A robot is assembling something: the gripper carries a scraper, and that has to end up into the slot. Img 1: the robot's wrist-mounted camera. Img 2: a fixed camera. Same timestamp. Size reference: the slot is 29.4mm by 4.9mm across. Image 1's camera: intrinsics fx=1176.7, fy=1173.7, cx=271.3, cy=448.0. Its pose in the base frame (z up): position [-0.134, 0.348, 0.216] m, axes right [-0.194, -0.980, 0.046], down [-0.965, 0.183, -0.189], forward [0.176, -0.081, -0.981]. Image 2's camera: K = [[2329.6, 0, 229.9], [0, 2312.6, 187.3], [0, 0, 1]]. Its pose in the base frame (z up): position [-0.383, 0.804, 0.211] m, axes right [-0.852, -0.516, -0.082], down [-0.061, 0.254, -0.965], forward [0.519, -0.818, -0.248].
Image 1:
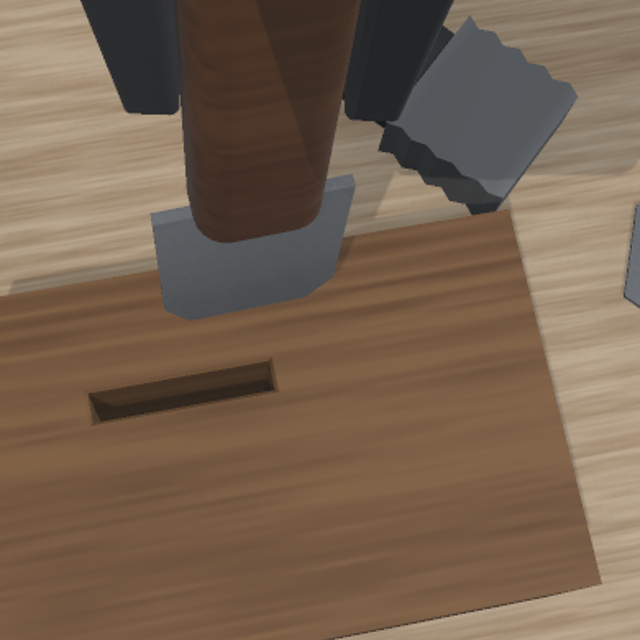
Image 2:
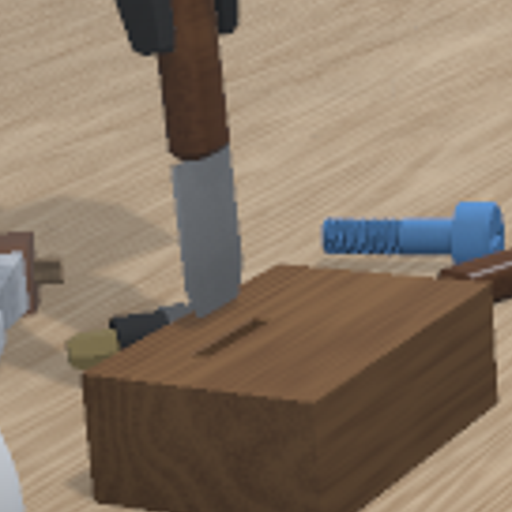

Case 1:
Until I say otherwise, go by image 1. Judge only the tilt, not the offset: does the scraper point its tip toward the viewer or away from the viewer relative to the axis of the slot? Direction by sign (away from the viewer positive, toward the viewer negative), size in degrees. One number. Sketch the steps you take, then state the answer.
If it were straight, the scraper would be seen about 18° from end-on
It's seen about 20° from end-on
Its upper end leans 20 - 18 = 2° away from the viewer, so its tip points toward the viewer
Answer: -2
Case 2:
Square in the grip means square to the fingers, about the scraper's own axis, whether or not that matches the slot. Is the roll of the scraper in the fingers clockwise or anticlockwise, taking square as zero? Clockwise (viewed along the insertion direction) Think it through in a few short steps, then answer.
Across its tip, its midline runs from (189, 318) to (304, 294)
Square in the fingers, that would run from (188, 304) to (306, 308)
So it's rolled about 14° anticlockwise
Answer: anticlockwise
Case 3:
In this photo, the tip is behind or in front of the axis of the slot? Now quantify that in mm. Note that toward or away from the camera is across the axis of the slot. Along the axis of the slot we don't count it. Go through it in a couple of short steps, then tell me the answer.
Image 1: tip at (247, 306), slot at (181, 391)
Image 2: tip at (218, 307), slot at (230, 337)
Let g be the gap along the axis, d the offset away from image 1's camera, and s the offset to the right in image 1
s ≈ 10.6 mm
In image 1 it looks 12.2 mm out along the axis: 0.24 g + 0.96 d - 0.11 s = 12.2
In image 2 it looks 7.8 mm out along the axis: 0.95 g + 0.21 d + 0.23 s = 7.8
Solving: g = 2.7 mm, d = 13.2 mm
Answer: behind, 13.2 mm
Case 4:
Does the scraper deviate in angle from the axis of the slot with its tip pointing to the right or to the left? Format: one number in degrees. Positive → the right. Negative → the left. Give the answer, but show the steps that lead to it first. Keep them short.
Tip at (247, 306)
50 mm back along its center line: (255, 163)
If it were straight, that would be at (258, 176)
The difference has a component of 2.3 px to the left
At about 8.48 px/mm, that's 2.3 / 8.48 = 0.3 mm
Its upper end leans asin(0.3 / 50) = 0° that way
Answer: 0
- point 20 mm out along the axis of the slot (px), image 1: (177, 357)
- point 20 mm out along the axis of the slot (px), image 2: (223, 259)
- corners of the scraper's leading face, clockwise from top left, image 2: (198, 318), (235, 296), (237, 296), (201, 318)
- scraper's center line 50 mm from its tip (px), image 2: (195, 115)
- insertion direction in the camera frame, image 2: [0.08, 0.97, 0.25]
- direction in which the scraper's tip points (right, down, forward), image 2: [0.11, 0.97, 0.23]
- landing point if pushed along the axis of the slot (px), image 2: (219, 317)
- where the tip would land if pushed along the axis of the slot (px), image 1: (246, 311)
